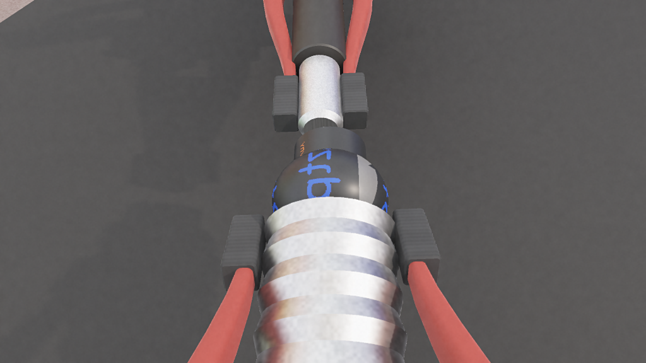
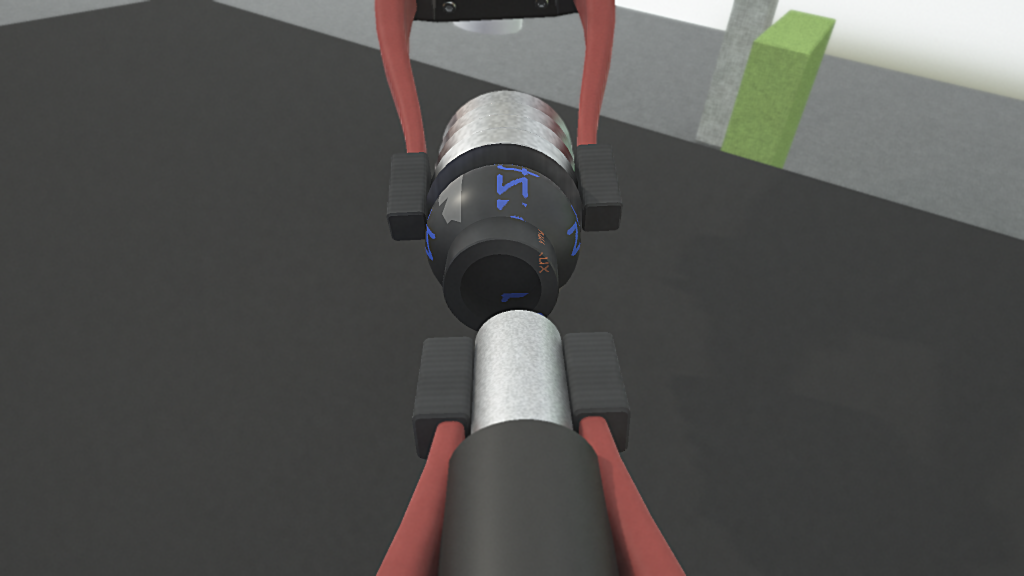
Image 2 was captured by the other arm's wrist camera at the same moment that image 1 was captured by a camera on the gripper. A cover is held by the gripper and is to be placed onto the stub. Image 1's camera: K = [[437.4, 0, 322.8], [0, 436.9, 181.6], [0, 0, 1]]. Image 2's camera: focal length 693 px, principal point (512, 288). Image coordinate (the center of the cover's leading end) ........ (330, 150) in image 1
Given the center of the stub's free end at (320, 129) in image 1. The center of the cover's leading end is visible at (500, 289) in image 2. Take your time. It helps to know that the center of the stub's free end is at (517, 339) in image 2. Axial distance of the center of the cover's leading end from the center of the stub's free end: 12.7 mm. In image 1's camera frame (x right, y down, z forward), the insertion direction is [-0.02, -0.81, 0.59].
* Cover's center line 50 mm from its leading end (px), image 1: (330, 293)
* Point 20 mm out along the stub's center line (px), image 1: (321, 174)
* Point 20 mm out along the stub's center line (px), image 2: (515, 284)
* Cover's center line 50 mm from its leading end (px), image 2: (505, 187)
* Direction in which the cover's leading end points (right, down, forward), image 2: [-0.01, 0.54, -0.84]
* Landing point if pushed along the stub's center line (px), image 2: (501, 325)
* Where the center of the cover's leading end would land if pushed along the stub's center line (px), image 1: (329, 122)
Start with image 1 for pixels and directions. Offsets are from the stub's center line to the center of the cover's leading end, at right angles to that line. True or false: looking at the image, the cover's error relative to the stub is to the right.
True
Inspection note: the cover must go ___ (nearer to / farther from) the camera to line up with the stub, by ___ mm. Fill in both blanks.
Farther from, 3.4 mm
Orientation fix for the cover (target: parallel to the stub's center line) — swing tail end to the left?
No
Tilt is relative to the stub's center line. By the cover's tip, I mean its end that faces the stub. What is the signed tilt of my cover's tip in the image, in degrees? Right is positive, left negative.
1.6°
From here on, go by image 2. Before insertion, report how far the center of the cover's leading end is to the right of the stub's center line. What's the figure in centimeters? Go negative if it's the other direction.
-0.31
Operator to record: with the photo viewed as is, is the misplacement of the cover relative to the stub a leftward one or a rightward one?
Leftward
